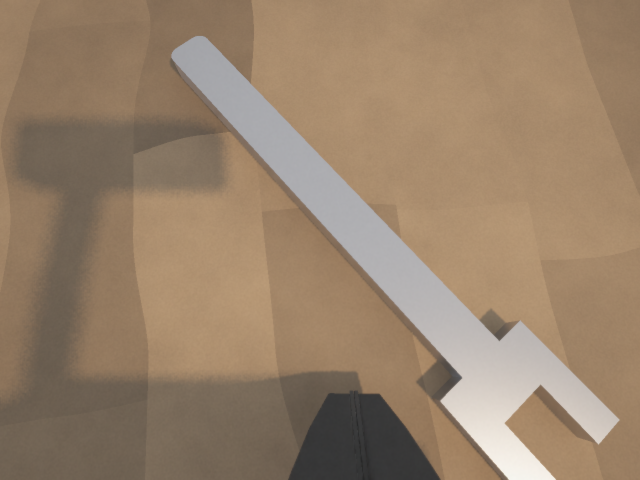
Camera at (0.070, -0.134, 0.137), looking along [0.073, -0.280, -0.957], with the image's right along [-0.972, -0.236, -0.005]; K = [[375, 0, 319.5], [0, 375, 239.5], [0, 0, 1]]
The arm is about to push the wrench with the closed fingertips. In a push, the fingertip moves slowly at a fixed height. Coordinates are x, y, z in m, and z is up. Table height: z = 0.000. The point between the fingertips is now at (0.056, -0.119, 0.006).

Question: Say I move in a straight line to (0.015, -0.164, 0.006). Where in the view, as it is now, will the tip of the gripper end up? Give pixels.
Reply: (497, 307)

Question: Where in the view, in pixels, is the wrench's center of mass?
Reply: (365, 241)

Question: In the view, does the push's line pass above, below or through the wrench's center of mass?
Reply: Below it

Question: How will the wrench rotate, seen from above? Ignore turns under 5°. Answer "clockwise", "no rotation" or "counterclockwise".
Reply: counterclockwise
